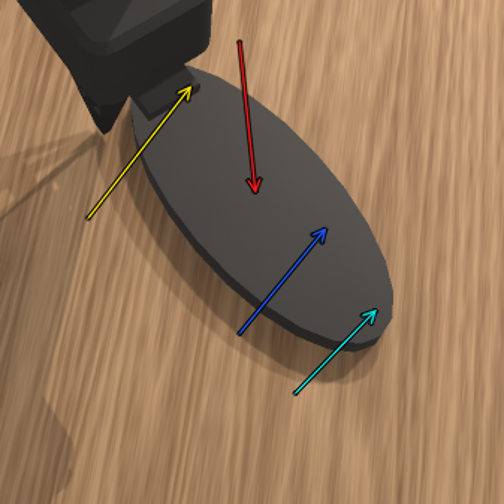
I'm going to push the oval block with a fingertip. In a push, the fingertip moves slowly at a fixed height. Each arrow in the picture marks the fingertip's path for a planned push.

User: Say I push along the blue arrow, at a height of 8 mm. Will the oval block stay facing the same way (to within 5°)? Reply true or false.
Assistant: false
